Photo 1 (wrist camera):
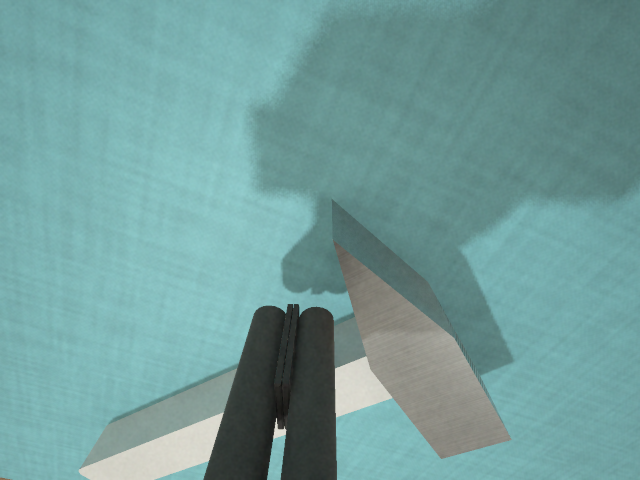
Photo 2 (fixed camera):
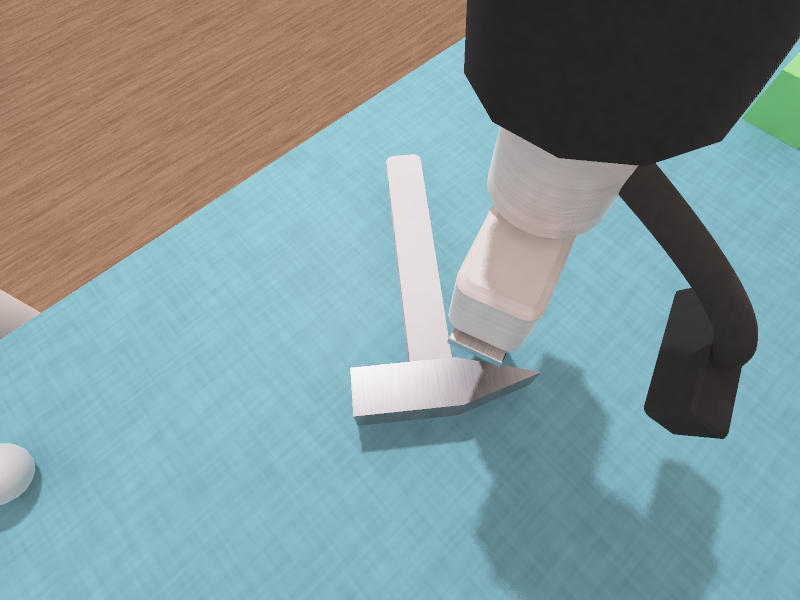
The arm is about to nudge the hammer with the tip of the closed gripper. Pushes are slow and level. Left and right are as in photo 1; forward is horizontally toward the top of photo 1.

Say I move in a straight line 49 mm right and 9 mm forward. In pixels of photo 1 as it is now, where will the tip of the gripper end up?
(436, 308)

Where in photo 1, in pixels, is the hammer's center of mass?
(400, 359)

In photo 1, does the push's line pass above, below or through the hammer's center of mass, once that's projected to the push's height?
Above it

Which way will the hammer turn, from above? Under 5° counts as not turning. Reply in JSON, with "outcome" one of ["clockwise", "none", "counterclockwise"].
{"outcome": "clockwise"}

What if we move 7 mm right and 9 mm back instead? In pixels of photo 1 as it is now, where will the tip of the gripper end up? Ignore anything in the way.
(313, 342)

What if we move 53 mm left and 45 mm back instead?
(175, 400)

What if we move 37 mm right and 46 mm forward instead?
(419, 207)
